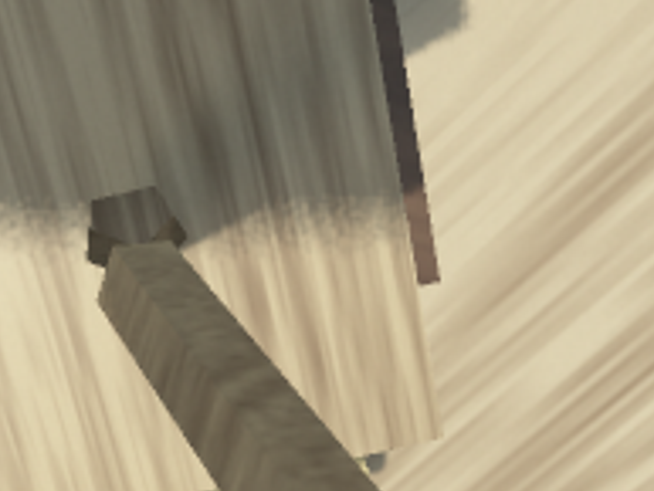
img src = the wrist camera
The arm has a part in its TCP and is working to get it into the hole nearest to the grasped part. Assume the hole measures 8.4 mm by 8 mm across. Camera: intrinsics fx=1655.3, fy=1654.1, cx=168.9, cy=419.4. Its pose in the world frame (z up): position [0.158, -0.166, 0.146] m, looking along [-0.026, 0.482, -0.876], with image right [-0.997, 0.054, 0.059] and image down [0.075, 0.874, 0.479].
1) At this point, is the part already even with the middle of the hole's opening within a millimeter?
no

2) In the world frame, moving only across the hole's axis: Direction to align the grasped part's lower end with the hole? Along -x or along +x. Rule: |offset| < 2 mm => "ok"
ok
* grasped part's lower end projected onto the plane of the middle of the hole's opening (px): x=137, y=236

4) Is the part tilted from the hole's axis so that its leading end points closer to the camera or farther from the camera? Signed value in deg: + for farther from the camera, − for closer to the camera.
2

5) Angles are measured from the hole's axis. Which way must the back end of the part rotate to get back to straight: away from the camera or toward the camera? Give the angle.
Away from the camera, 2°
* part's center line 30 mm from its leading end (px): x=271, y=456

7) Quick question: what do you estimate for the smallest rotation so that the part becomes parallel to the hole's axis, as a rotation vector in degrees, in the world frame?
[-2, 12, 0]
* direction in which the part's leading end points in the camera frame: [-0.27, -0.41, 0.87]

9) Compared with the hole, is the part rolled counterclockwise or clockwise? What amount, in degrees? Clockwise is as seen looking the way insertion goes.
clockwise, 13 degrees

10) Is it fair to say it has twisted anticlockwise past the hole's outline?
No

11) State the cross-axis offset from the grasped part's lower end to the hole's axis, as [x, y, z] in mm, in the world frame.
[0.3, -0.3, 0.0]

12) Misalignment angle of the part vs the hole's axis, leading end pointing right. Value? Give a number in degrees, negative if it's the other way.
-12

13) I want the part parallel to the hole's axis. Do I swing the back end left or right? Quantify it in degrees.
left, 12 degrees
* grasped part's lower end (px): x=142, y=282
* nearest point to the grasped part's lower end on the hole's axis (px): x=138, y=279

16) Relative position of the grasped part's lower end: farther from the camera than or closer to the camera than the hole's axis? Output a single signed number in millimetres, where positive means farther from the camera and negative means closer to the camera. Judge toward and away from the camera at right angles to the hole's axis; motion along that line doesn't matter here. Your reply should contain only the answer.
0.3
